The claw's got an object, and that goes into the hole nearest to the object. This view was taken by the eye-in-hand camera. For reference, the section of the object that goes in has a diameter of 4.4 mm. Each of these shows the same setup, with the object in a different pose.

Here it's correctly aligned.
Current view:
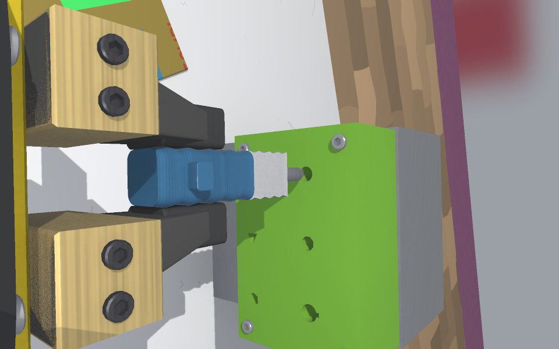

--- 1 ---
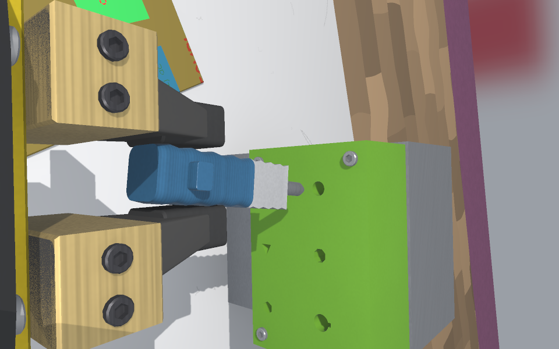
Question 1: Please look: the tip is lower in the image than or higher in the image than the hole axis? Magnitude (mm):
higher, 0.1 mm

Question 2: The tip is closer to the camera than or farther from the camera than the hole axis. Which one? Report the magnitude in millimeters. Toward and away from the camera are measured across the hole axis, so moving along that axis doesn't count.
farther, 0.1 mm
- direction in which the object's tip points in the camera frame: [0.63, 0.09, 0.77]

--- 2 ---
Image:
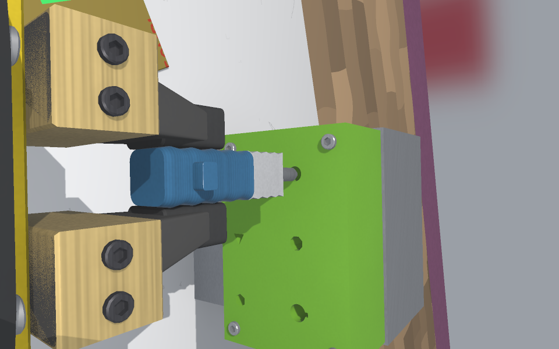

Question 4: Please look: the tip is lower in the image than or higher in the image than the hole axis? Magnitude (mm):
lower, 0.1 mm

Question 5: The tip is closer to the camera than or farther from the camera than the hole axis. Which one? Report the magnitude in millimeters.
closer, 0.1 mm
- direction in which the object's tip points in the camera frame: [0.57, -0.01, 0.82]
